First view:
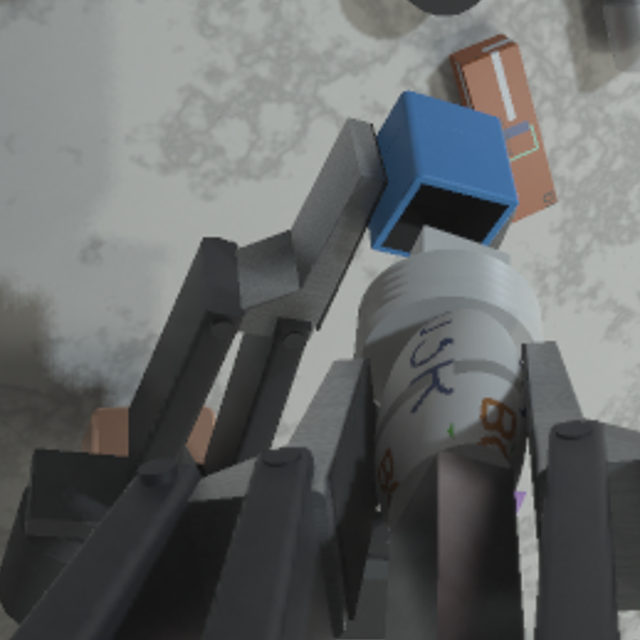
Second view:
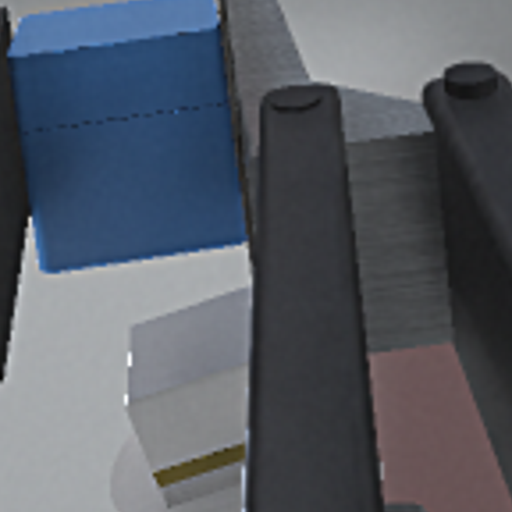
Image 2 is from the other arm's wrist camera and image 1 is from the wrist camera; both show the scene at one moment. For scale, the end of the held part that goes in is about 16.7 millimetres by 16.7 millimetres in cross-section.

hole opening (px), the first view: [444, 226]
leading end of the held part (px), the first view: [449, 271]
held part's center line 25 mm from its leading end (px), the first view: [450, 362]
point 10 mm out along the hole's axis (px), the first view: [451, 264]
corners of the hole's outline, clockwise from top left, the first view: [421, 182], [509, 205], [465, 265], [380, 246]
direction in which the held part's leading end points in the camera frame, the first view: [-0.07, -0.59, 0.80]
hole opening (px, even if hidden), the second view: [145, 226]
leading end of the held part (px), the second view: [192, 341]
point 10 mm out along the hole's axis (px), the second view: [157, 310]
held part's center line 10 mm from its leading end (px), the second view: [220, 409]
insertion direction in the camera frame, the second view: [-0.13, -0.98, -0.13]
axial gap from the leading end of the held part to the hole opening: 16.1 mm
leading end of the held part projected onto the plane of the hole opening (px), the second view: [173, 210]
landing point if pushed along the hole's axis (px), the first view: [438, 208]
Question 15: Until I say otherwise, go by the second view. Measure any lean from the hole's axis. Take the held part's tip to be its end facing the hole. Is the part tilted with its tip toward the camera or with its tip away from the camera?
It's tilted 9° with its tip toward the camera.
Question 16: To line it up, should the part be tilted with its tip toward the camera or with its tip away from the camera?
Tilt it 9° with its tip away from the camera.
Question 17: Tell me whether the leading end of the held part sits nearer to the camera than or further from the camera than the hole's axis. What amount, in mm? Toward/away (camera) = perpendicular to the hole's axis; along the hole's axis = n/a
further, 4.2 mm
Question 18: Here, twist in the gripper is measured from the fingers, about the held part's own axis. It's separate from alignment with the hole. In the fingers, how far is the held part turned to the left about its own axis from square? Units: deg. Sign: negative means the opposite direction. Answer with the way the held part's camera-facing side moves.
-28
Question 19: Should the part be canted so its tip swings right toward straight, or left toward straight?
Right
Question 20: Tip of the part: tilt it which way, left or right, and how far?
13° to the right
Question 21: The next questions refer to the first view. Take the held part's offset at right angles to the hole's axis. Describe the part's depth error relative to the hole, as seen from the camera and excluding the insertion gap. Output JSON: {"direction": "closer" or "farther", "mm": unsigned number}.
{"direction": "closer", "mm": 5.5}
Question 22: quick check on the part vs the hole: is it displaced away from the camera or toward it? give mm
toward the camera, 5.5 mm
